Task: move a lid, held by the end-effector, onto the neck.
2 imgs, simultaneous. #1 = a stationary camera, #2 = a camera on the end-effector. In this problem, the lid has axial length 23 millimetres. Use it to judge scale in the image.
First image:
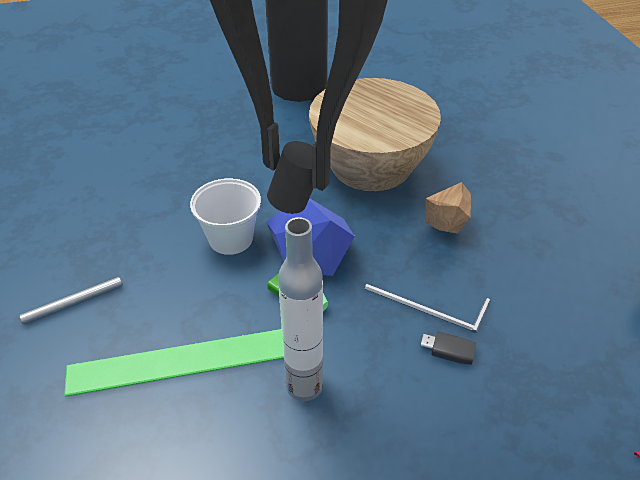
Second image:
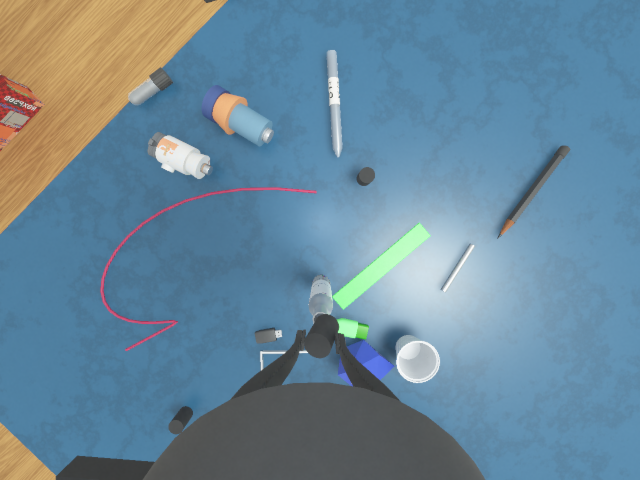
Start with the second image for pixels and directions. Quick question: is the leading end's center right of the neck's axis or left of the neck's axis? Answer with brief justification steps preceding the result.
Leading end at (327, 325), neck at (320, 319)
Gap along the axis ≈ 12.7 mm
Pushed straight on, it lands at (327, 318)
Its miss has a component of 6.6 px right
Scale that way ≈ 1.47 px/mm
Offset = 6.6 / 1.47 = 4.5 mm
Answer: Right
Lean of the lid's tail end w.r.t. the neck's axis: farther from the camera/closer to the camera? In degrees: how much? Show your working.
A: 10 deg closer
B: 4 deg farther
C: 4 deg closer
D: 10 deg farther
Leading end at (327, 325)
20 mm back along its center line: (318, 343)
If it were straight, that would be at (327, 337)
The difference has a component of 6.0 px farther from the camera
At about 1.72 px/mm, that's 6.0 / 1.72 = 3.5 mm
Its tail end leans asin(3.5 / 20) = 10° that way, so its leading end points closer to the camera
Answer: D
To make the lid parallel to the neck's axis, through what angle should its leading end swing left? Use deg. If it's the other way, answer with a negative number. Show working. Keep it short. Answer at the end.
Leading end at (327, 325)
20 mm back along its center line: (318, 343)
If it were straight, that would be at (327, 337)
The difference has a component of 9.4 px left
At about 1.76 px/mm, that's 9.4 / 1.76 = 5.3 mm
Its tail end leans asin(5.3 / 20) = 15° that way, so its leading end points right
Answer: 15
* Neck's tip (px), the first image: (298, 226)
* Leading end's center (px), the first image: (286, 200)
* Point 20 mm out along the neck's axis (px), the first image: (297, 188)
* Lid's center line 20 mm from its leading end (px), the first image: (301, 160)
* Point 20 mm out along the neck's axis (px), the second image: (320, 330)
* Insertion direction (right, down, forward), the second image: [0.01, -0.06, 1.00]
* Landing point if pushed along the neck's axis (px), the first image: (287, 223)
